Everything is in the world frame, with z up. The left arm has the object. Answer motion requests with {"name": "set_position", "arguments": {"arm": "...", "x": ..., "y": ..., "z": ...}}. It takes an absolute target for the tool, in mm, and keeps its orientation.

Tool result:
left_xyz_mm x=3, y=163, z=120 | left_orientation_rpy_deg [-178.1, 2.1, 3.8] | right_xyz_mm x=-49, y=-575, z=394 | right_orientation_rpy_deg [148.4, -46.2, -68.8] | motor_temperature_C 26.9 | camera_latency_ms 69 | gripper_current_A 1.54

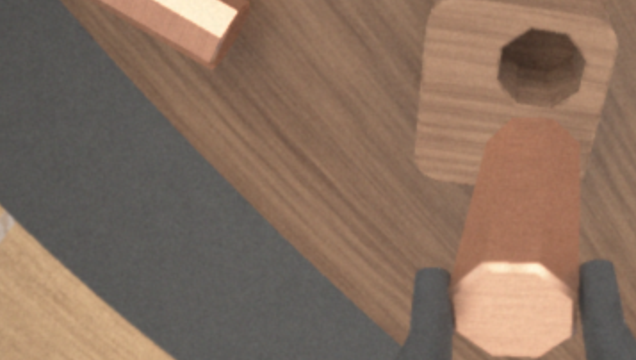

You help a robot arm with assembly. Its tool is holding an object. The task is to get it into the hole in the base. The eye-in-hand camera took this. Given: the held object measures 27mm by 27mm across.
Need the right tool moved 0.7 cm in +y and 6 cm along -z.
{"name": "set_position", "arguments": {"arm": "right", "x": -49, "y": -568, "z": 334}}

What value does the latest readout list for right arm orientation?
[148.4, -46.2, -68.8]
